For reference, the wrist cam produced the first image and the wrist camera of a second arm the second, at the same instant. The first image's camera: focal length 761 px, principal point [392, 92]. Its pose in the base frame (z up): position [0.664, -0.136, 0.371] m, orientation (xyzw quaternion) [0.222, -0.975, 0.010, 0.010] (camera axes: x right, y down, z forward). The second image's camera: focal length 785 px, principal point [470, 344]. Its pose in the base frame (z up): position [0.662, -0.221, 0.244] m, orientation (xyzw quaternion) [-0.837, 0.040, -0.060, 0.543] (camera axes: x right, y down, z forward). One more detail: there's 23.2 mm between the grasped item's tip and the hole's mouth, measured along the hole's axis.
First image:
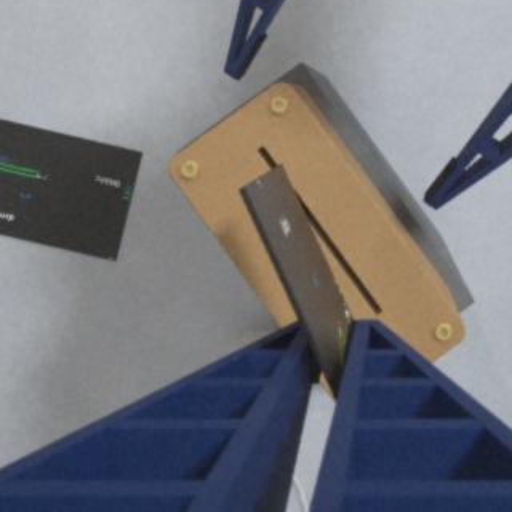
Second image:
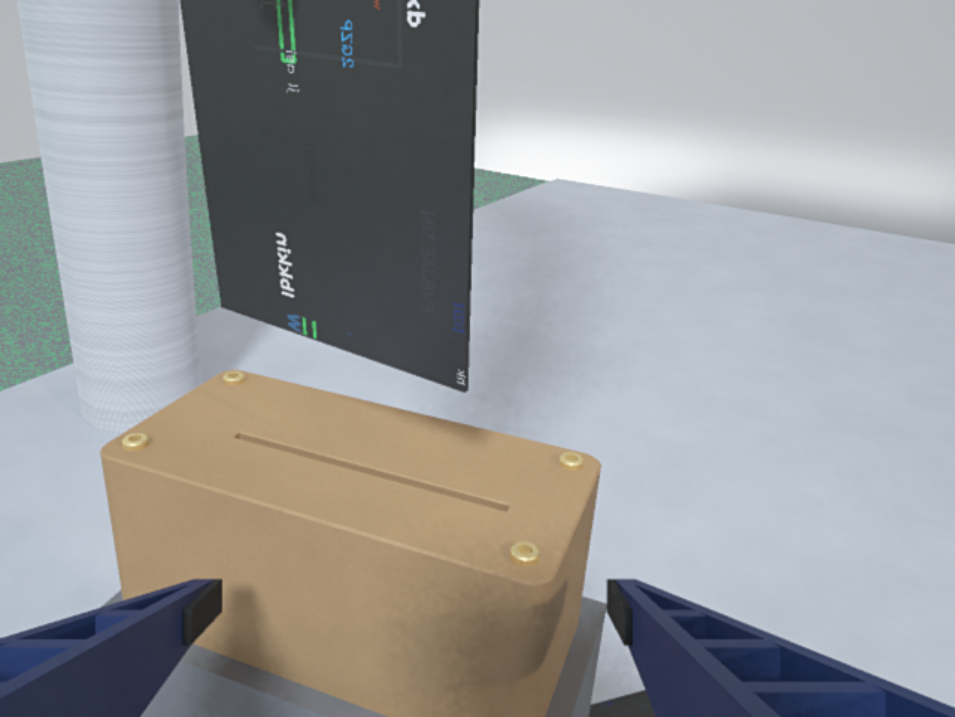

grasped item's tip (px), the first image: [327, 266]
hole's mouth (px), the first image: [319, 231]
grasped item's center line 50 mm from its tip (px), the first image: [328, 315]
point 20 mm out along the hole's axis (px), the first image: [313, 244]
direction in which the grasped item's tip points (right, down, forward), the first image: [-0.09, 0.06, 0.99]
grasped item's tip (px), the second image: [333, 346]
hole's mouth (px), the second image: [364, 468]
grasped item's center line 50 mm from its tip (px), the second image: [314, 34]
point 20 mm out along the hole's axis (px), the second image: [364, 369]
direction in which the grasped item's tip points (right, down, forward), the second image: [-0.03, 0.88, 0.47]
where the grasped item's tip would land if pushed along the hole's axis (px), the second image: [335, 461]
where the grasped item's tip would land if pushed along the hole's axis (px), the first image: [332, 248]
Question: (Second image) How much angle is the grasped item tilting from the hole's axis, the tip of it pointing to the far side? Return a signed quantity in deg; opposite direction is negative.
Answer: 4
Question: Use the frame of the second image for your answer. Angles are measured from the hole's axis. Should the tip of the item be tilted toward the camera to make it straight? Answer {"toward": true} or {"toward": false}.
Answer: {"toward": true}
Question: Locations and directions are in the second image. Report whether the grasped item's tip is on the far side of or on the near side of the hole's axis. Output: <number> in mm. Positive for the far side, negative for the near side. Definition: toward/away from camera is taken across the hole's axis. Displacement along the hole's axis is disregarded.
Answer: 3
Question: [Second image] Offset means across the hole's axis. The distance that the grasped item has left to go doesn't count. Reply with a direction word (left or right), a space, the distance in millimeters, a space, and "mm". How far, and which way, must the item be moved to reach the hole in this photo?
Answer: right 5 mm
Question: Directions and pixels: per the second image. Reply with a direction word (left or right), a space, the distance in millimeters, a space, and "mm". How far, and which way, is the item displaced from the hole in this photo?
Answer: left 5 mm
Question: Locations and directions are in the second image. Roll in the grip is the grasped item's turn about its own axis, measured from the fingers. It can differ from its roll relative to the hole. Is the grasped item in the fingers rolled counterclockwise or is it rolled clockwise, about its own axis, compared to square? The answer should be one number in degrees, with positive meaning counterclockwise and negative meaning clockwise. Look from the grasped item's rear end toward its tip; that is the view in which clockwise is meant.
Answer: 25
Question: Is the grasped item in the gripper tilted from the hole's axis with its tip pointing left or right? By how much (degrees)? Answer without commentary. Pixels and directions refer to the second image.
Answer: right, 2°
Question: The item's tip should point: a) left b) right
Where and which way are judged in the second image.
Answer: a
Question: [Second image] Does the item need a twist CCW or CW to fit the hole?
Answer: It needs an 11° twist CCW.
